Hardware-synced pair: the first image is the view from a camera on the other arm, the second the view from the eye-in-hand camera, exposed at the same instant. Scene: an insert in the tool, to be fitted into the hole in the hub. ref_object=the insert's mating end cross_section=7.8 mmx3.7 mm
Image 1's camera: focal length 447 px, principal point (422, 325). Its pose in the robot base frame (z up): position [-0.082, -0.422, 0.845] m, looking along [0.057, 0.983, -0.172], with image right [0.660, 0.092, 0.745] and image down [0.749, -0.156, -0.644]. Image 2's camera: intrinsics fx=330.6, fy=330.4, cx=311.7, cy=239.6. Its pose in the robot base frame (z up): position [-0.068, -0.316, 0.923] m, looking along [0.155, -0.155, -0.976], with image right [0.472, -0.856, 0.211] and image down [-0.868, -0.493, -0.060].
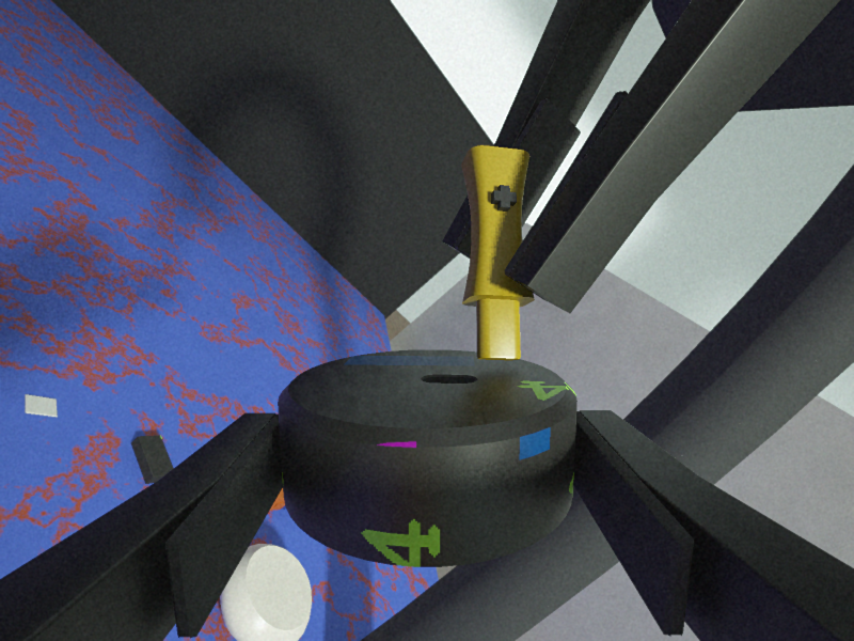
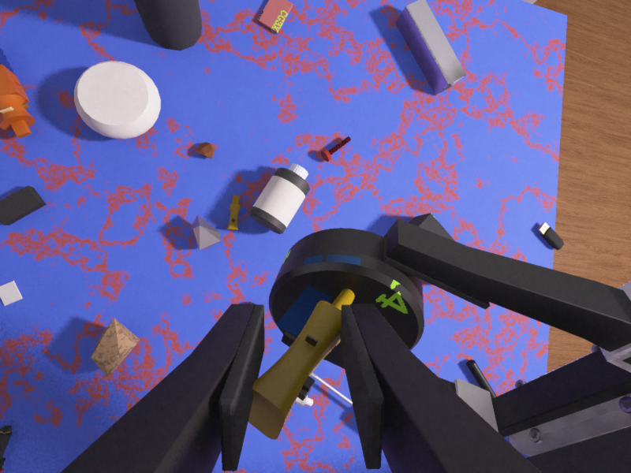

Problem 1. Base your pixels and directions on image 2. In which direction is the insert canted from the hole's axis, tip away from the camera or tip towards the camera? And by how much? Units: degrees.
away, 8°
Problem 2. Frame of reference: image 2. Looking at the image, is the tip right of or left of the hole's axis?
left
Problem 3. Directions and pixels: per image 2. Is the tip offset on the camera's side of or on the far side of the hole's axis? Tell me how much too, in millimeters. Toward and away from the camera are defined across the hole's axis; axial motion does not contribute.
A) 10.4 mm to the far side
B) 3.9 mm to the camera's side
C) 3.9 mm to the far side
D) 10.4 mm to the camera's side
D
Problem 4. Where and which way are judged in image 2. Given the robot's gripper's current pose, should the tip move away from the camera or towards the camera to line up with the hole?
away
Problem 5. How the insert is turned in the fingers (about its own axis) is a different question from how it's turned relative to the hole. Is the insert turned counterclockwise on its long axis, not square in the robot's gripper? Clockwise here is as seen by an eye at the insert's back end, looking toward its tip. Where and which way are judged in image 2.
no
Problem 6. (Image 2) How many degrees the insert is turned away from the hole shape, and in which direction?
14° counterclockwise
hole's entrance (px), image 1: (449, 378)
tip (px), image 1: (498, 359)
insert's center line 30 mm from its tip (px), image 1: (495, 197)
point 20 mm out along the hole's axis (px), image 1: (449, 253)
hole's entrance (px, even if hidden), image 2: (350, 319)
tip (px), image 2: (346, 299)
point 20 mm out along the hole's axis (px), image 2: (339, 384)
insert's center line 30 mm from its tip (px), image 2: (283, 384)
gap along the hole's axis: 1.9 mm
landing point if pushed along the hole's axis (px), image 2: (347, 294)
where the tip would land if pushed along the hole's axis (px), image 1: (498, 369)
